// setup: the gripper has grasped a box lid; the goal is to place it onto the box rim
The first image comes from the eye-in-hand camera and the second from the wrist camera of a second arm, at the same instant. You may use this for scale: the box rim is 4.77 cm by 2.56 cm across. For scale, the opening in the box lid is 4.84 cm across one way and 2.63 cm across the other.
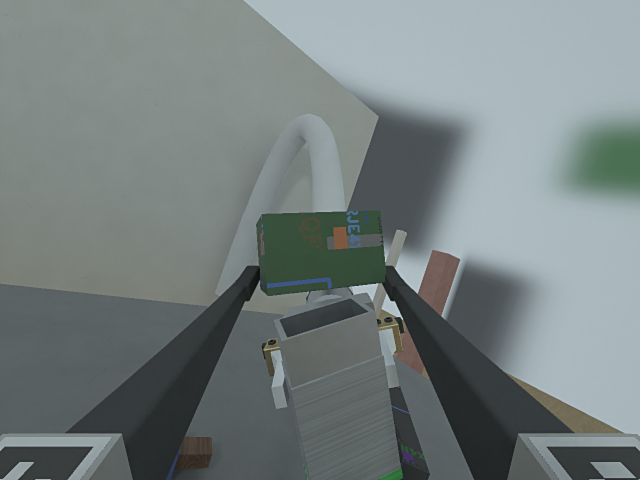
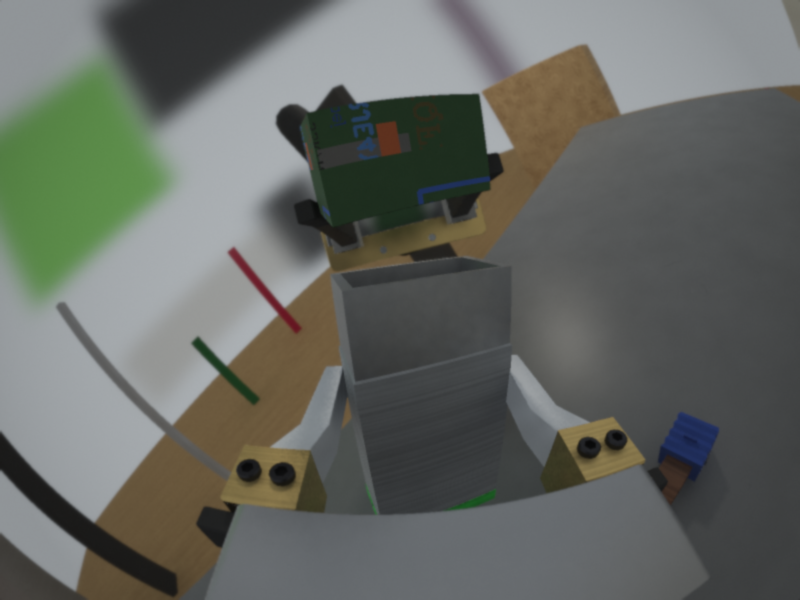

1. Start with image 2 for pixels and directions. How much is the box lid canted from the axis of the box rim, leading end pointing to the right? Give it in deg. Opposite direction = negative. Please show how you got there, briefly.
Leading end at (401, 199)
30 mm back along its center line: (385, 110)
If it were straight, that would be at (393, 113)
The difference has a component of 7.6 px to the left
At about 3.13 px/mm, that's 7.6 / 3.13 = 2.4 mm
Its tail end leans asin(2.4 / 30) = 5° that way, so its leading end points to the right
Final answer: 5
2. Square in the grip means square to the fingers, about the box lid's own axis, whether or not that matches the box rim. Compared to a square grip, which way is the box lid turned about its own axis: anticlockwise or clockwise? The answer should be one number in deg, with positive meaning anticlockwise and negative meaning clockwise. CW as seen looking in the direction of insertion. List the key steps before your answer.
Across its leading end, its midline runs from (325, 219) to (466, 186)
Square in the fingers, that would run from (325, 214) to (475, 188)
So it's rolled about 17° anticlockwise
Final answer: 17
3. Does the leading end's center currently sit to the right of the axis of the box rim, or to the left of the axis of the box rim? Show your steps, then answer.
Leading end at (401, 199), box rim at (417, 269)
Gap along the axis ≈ 20.9 mm
Pushed straight on, it lands at (406, 262)
Its miss has a component of 10.9 px to the left
Scale that way ≈ 3.21 px/mm
Offset = 10.9 / 3.21 = 3.4 mm
Final answer: Left
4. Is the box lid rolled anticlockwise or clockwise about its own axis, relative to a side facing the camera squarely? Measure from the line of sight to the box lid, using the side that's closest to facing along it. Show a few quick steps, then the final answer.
Across its leading end, its midline runs from (325, 219) to (466, 186)
Square to the camera, that would run from (326, 214) to (476, 189)
So it's rolled about 20° anticlockwise
Final answer: Anticlockwise
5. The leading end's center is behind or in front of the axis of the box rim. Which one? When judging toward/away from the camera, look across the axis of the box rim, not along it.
Behind
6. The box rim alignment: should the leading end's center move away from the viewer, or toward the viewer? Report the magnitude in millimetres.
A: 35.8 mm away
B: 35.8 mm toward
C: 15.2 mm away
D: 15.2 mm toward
D
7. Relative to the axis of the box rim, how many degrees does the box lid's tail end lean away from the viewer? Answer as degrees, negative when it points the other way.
-13
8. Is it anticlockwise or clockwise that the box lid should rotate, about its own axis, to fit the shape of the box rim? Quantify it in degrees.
Clockwise, 1°
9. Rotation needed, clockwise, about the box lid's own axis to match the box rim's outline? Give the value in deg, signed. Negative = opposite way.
1
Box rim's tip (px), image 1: (322, 315)
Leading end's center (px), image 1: (320, 286)
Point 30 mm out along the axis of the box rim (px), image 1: (312, 260)
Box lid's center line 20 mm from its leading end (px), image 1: (317, 242)
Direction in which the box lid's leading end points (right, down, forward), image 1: [0.08, 0.99, -0.06]
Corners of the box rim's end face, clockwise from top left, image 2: (330, 274), (466, 255), (511, 265), (341, 291)
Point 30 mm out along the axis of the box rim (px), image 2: (409, 164)
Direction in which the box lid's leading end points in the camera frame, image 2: [0.16, 0.86, 0.48]
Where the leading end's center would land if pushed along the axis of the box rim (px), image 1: (328, 329)
